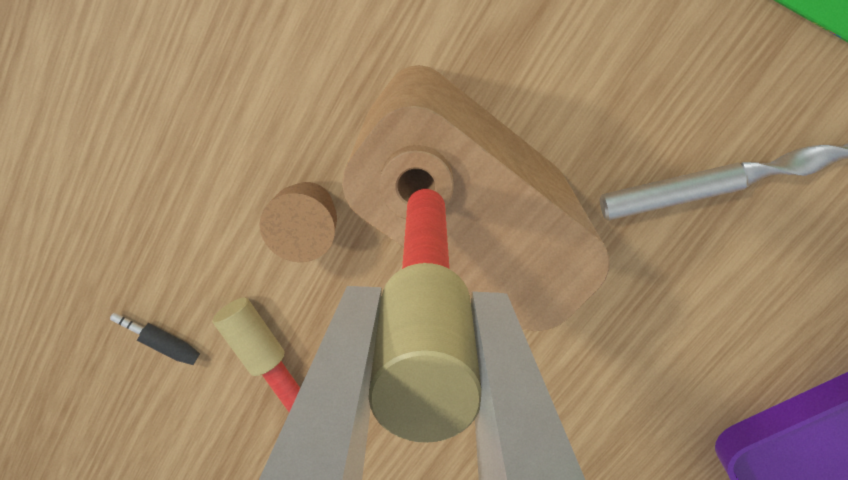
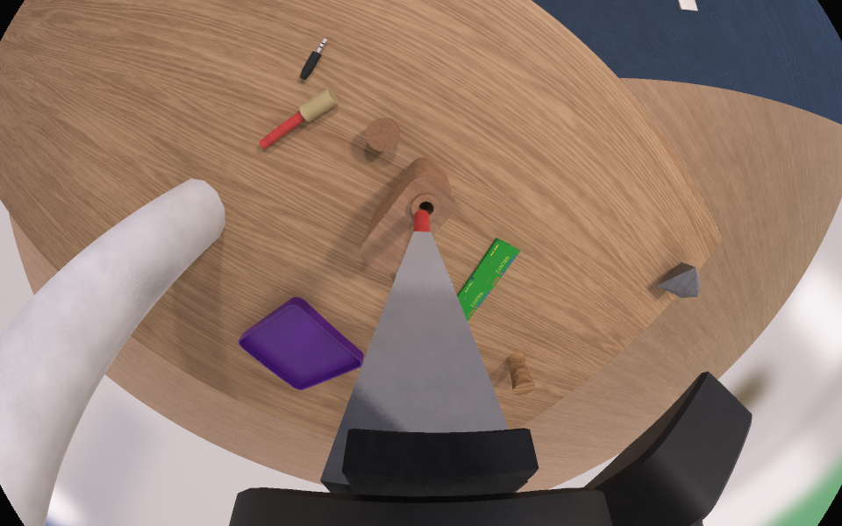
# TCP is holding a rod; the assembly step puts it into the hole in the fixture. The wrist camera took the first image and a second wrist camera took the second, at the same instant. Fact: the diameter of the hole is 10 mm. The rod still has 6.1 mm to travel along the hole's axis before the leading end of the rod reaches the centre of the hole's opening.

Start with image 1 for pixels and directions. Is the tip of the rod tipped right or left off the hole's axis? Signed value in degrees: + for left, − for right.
1
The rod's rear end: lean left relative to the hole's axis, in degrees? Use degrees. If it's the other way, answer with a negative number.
-1
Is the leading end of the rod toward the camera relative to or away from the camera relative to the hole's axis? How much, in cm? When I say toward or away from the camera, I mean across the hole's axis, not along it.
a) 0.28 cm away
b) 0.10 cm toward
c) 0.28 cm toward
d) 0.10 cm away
a
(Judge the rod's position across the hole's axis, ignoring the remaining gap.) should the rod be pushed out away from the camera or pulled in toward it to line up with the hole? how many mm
pulled in toward the camera, 2.8 mm
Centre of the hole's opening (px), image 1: (416, 187)
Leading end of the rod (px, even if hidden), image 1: (426, 205)
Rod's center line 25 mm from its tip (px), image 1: (425, 246)
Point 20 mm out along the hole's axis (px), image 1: (414, 215)
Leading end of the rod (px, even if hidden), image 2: (421, 216)
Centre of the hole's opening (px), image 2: (426, 209)
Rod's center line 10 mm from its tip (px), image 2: (421, 222)
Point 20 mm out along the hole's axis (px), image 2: (426, 221)
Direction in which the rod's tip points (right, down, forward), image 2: [0.00, -0.54, 0.84]
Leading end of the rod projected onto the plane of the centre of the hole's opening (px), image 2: (421, 212)
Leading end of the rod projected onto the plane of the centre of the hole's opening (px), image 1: (426, 197)
